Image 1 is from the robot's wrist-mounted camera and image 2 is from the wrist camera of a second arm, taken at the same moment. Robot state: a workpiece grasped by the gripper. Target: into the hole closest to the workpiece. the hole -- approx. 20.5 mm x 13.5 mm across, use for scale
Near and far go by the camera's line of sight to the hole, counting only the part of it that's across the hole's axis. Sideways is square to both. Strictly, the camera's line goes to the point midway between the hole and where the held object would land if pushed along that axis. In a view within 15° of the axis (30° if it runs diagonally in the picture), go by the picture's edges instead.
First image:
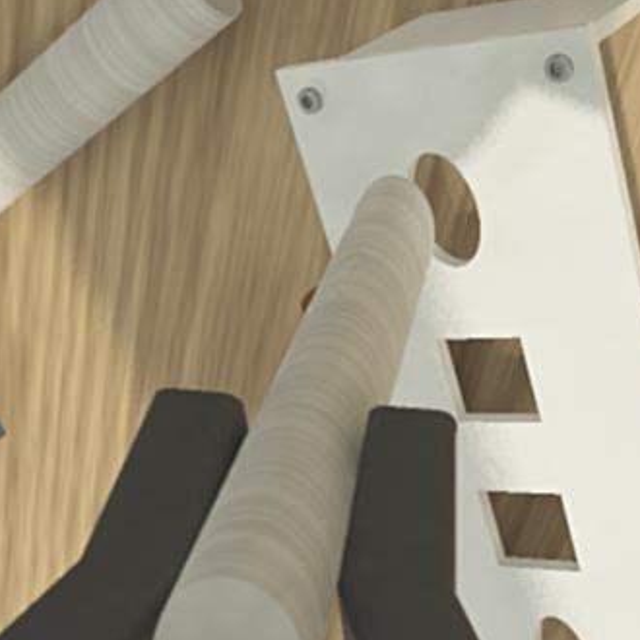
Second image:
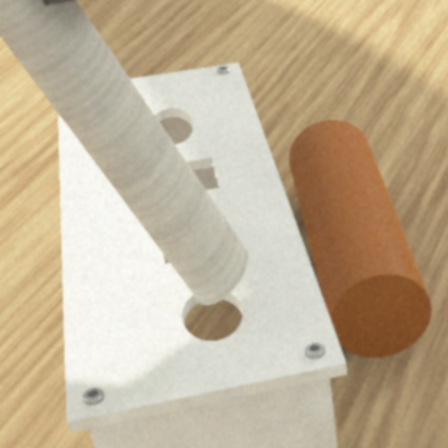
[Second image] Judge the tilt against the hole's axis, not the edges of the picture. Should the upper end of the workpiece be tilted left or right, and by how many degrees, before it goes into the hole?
Right, 22 degrees

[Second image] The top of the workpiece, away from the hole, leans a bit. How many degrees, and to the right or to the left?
22° to the left

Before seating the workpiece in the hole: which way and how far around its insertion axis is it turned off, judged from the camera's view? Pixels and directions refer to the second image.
clockwise 17°

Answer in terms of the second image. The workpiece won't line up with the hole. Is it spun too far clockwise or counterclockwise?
It's spun 17° too far clockwise.

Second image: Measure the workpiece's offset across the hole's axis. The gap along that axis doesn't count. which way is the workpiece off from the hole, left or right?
right

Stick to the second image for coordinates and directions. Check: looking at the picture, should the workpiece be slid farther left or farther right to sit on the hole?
Farther left

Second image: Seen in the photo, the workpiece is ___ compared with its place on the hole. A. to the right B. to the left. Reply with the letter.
A
